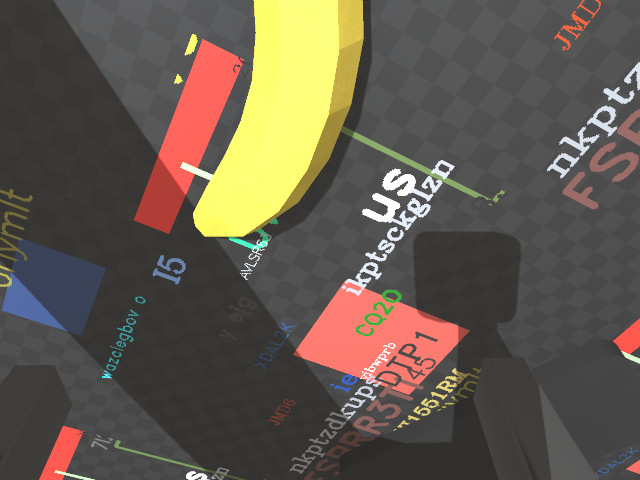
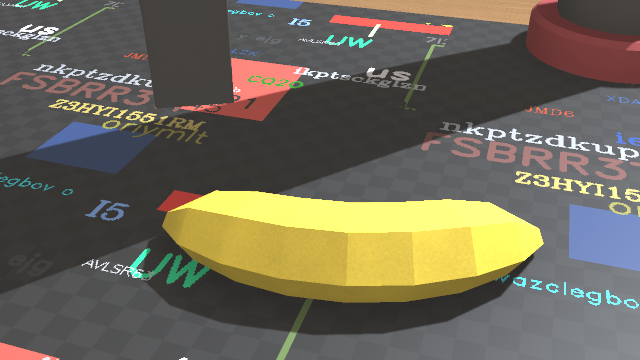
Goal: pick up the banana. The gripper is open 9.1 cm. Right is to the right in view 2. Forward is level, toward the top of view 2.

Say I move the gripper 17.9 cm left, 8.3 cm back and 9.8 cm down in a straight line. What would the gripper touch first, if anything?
The phone
